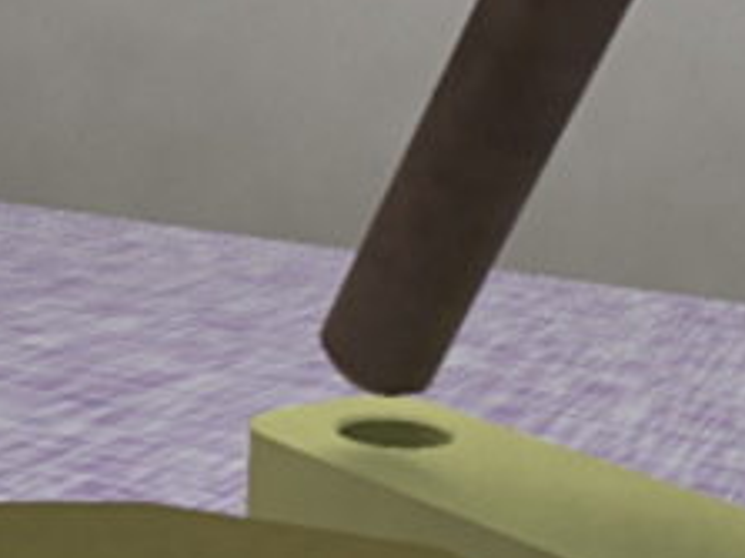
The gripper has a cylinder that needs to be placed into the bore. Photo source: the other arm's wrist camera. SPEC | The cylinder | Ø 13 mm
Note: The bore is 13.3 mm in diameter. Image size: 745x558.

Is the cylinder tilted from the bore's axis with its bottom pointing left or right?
left

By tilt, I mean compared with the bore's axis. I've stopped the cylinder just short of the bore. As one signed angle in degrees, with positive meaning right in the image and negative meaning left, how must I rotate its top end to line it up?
-20°

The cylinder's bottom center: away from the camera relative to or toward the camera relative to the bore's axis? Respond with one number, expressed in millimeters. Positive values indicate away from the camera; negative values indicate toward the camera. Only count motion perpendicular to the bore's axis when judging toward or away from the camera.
-11.6

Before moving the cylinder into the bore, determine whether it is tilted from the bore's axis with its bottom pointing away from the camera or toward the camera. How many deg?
away, 15°
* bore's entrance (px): (395, 430)
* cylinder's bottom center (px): (369, 370)
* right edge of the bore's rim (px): (453, 433)
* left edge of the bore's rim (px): (338, 426)
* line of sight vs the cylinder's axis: 63°
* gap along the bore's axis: 9.7 mm
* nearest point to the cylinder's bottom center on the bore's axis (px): (401, 348)
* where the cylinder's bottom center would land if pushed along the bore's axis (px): (363, 458)
